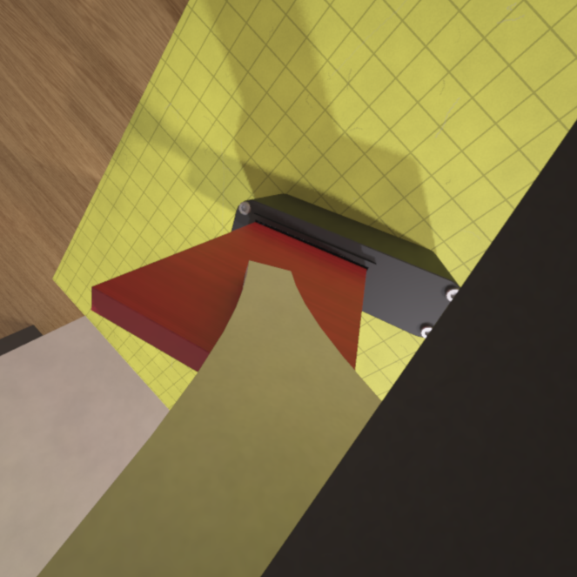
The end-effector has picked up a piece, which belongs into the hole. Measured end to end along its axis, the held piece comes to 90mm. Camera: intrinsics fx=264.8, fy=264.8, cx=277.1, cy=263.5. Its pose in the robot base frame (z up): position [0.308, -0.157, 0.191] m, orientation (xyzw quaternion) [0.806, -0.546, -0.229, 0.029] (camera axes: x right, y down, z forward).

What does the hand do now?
It's lined up and straight, so guide it straight in.
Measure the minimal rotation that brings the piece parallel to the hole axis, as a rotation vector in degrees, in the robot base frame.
[0, 0, 0]
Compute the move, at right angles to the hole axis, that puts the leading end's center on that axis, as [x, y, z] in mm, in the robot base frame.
[0.2, 0.1, 0.0]
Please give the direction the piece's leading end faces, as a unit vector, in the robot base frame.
[0.01, 0.00, -1.00]
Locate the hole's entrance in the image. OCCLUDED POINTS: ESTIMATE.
(306, 249)
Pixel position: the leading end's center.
(305, 250)
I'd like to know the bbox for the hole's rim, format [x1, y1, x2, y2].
[251, 219, 368, 281]
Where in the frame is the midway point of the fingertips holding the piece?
(261, 290)
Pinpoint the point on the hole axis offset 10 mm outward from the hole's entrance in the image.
(301, 254)
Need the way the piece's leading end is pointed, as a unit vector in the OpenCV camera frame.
[0.34, -0.30, 0.89]
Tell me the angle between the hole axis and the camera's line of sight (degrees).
20°
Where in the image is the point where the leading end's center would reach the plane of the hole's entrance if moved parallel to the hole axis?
(306, 249)
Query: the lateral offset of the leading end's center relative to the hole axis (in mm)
0.3 mm
